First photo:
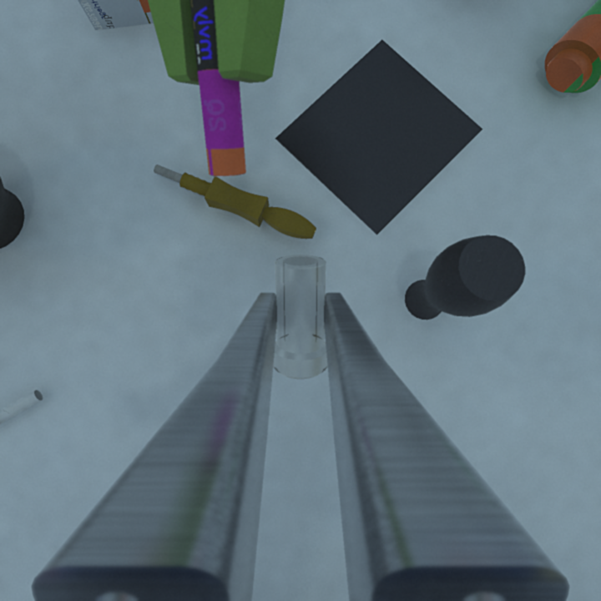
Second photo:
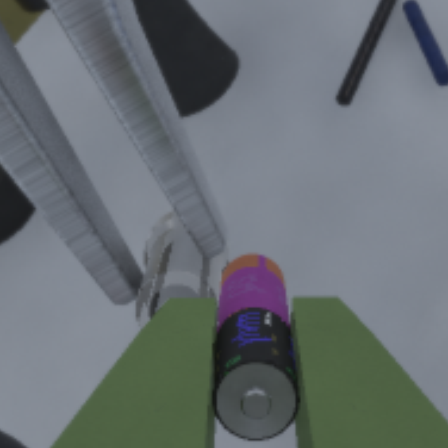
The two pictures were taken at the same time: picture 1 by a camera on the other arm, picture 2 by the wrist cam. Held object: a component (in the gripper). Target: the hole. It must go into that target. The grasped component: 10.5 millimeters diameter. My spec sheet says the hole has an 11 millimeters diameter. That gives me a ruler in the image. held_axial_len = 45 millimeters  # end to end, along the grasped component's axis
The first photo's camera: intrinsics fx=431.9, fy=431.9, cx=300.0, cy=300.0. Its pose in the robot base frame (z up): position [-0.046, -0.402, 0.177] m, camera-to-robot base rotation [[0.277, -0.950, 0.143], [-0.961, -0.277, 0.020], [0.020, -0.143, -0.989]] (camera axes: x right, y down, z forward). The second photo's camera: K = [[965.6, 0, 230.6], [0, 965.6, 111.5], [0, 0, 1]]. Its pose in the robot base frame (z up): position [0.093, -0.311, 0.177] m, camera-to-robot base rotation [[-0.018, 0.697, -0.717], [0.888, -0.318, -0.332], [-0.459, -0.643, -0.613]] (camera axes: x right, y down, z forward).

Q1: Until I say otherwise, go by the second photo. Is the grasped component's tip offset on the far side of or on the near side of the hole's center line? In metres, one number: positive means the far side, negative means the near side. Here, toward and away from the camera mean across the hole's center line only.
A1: -0.0175
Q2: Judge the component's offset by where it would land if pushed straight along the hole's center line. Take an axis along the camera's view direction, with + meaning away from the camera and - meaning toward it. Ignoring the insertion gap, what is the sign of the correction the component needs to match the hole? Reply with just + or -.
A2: +
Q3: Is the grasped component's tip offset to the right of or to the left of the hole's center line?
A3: right
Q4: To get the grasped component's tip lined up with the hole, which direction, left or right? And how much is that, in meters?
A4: 0.0130 m left
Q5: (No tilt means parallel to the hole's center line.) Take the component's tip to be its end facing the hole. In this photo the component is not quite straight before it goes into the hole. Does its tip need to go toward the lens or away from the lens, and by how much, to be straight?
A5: Toward the lens, 3.0°
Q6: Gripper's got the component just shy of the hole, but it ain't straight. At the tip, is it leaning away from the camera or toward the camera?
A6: Away
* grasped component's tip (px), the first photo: (227, 174)
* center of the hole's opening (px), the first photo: (300, 260)
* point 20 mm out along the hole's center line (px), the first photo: (300, 197)
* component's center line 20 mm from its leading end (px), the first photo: (220, 96)
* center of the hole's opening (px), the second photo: (177, 311)
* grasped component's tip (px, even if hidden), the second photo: (252, 284)
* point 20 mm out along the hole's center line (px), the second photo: (169, 356)
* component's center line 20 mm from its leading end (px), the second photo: (253, 328)
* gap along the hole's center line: 0.0272 m
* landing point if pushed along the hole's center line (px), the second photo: (251, 231)
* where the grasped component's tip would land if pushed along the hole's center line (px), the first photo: (233, 266)
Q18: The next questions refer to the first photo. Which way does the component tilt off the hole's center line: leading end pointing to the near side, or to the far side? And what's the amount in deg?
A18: 2.5° to the far side
